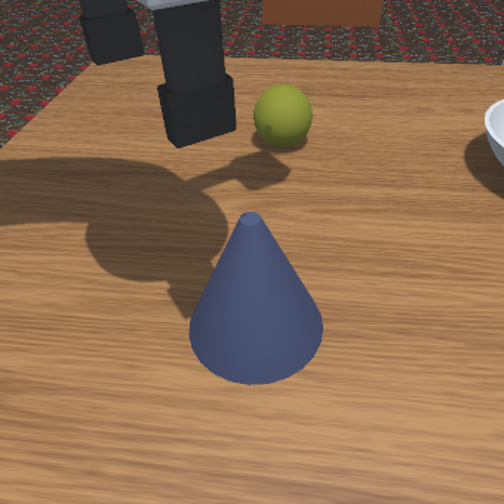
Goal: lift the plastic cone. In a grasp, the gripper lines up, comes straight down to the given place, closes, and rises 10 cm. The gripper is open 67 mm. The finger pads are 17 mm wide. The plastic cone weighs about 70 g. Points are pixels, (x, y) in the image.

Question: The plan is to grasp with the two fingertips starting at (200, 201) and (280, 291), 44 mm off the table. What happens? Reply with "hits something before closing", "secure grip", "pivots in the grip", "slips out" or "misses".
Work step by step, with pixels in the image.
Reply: Way in: clear.
The fingers overlap it by 21 mm from their tips.
Width at the pads: 24 mm
Once gripped, the pads press on it about 25° from head-on.
Weight: about 70 g
Center of mass: (254, 299), 1 mm horizontally from the middle of where it's gripped
The pads can hold that.
Answer: secure grip
